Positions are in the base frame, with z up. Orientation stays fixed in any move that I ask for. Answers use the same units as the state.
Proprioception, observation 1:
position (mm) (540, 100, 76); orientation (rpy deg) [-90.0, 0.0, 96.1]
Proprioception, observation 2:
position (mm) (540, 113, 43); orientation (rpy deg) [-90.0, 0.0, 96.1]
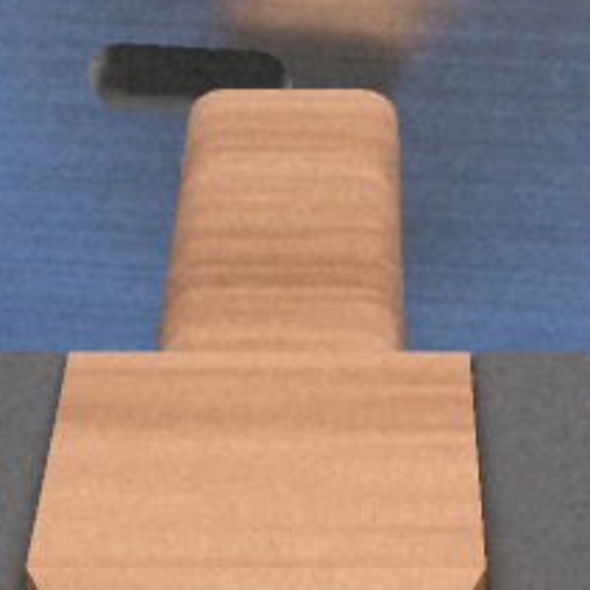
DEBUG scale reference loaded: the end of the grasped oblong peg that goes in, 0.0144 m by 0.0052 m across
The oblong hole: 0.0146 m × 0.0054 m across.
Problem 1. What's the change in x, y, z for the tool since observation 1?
(0, 13, -33)

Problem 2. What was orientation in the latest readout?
[-90.0, 0.0, 96.1]

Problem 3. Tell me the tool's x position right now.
540 mm
